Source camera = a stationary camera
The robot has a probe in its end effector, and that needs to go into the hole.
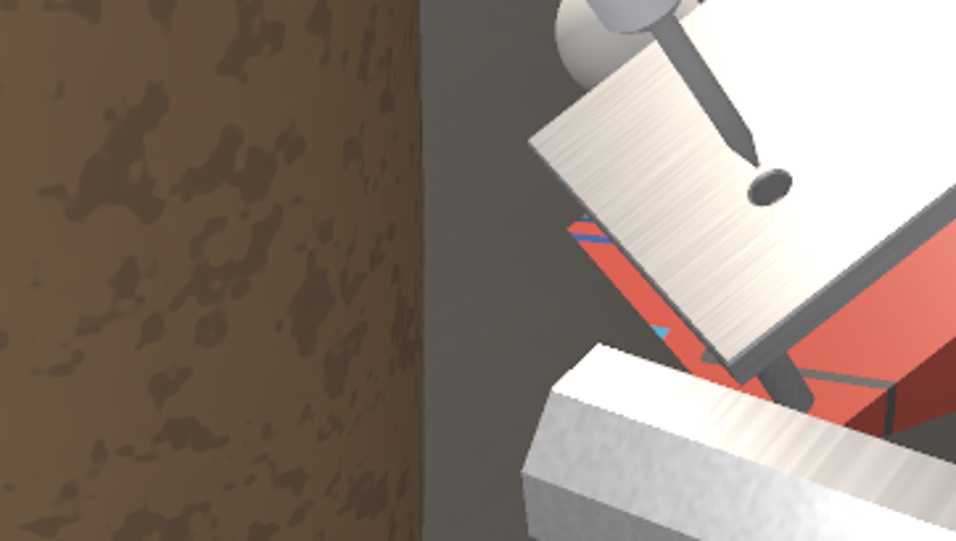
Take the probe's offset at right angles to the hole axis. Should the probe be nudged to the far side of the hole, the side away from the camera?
No

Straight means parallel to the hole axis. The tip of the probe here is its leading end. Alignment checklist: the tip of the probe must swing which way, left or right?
left

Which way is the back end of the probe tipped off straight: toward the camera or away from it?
The back end is tipped away from the camera.
